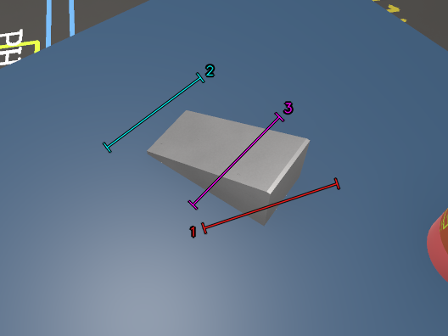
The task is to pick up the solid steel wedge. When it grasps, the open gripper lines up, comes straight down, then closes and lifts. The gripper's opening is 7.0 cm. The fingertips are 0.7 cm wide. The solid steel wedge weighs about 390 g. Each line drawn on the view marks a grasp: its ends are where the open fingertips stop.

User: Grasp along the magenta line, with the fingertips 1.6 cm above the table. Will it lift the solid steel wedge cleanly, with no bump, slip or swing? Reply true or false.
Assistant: true
